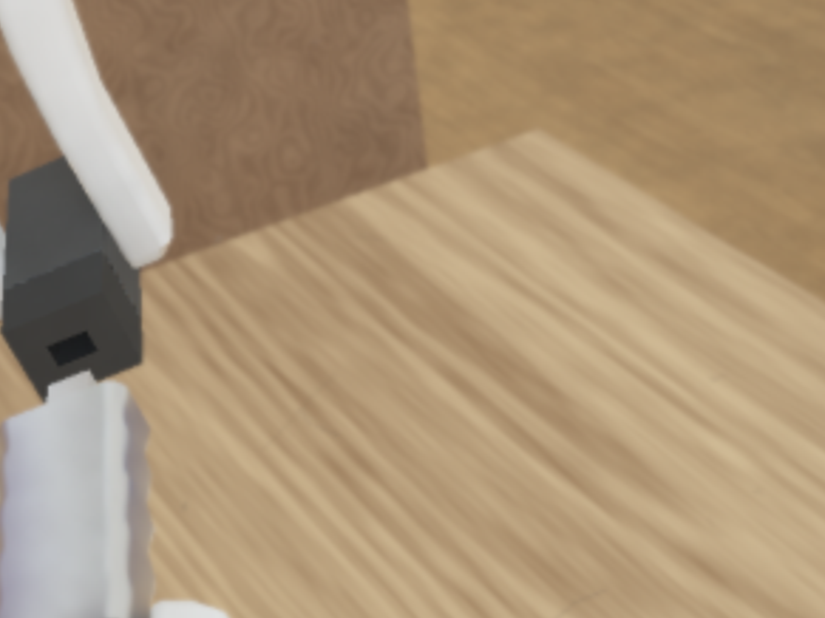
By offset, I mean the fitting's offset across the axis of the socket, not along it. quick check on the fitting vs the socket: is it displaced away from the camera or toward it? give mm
toward the camera, 15.1 mm
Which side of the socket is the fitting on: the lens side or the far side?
the lens side
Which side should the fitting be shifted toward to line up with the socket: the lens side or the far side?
the far side
